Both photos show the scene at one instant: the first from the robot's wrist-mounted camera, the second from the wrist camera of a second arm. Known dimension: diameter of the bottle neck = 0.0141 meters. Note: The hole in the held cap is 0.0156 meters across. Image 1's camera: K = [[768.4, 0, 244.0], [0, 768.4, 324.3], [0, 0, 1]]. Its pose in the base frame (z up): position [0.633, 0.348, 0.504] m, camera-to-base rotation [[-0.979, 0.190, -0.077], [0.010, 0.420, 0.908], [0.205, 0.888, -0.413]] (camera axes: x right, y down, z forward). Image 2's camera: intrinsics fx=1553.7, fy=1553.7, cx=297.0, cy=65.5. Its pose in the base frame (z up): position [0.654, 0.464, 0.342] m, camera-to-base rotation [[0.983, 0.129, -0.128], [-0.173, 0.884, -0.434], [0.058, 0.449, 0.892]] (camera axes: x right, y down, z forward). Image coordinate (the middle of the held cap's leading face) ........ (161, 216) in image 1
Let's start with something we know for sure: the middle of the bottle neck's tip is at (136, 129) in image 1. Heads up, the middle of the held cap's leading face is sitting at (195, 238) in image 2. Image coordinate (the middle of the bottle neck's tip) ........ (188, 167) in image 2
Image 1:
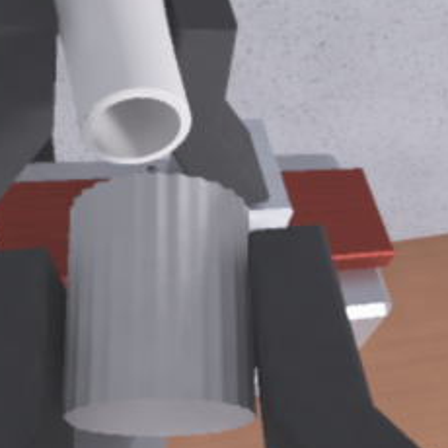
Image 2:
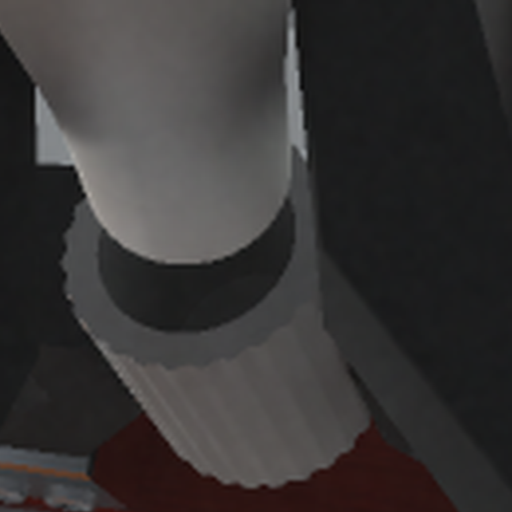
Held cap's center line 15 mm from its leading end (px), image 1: (160, 336)
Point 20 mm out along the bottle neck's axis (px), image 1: (166, 264)
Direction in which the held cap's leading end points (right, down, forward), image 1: [-0.03, -0.95, 0.31]
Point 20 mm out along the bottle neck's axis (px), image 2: (211, 265)
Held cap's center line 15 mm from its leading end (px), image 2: (242, 324)
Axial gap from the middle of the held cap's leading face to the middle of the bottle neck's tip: 13.3 mm
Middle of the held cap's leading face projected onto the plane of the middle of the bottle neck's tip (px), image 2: (179, 170)
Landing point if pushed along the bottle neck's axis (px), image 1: (141, 130)

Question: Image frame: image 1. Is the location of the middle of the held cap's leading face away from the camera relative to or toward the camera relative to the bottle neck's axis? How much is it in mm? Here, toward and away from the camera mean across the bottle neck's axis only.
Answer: 0.4 mm away

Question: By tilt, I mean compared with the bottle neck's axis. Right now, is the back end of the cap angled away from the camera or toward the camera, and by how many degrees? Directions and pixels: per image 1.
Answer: Away from the camera, 6.5 degrees

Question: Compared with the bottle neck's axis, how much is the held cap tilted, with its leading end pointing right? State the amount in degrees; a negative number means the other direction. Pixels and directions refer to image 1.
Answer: 11.9

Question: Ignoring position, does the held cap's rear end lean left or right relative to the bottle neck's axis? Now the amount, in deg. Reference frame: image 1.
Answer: 11.9 deg left

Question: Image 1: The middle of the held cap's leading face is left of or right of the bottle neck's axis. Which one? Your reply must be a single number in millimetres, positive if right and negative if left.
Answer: 0.6

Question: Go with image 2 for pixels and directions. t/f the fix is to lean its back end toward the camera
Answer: false

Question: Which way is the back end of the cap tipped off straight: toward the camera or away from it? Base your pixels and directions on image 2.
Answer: The back end is tipped toward the camera.

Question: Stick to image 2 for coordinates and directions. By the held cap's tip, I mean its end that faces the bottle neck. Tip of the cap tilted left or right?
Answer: Left

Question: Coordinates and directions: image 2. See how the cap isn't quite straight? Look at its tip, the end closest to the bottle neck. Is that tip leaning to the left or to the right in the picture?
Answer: Left
